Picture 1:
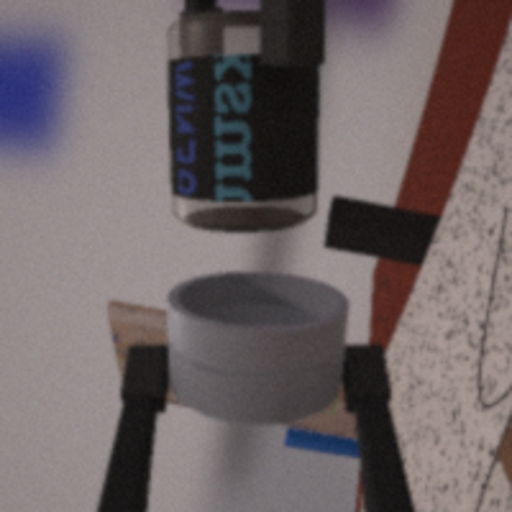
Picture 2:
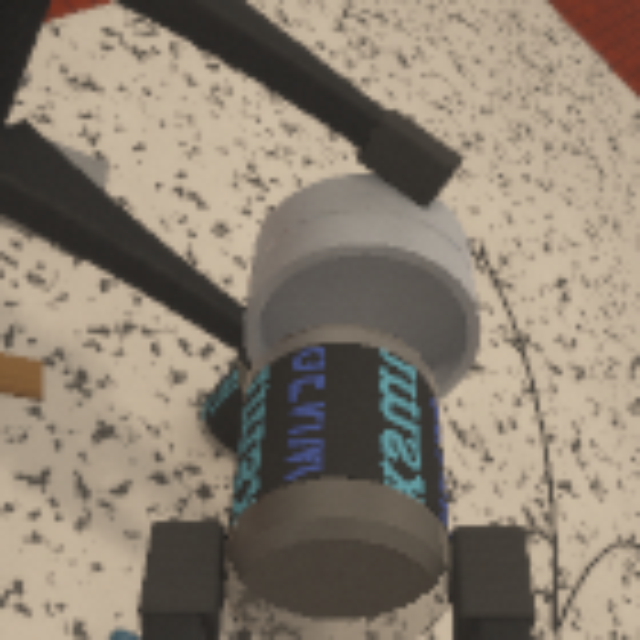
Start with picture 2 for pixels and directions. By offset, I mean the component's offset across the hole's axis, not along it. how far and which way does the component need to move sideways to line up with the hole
3.9 mm right
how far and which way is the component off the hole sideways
3.9 mm left
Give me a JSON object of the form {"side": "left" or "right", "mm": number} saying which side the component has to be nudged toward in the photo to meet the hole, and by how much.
{"side": "right", "mm": 3.9}
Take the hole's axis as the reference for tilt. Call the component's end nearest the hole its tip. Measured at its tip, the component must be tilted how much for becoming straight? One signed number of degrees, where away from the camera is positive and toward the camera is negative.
-3°
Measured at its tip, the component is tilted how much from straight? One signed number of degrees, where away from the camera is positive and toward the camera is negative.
+3°
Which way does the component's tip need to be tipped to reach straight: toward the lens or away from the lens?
Toward the lens, by 3°.
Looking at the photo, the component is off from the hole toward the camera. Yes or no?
Yes
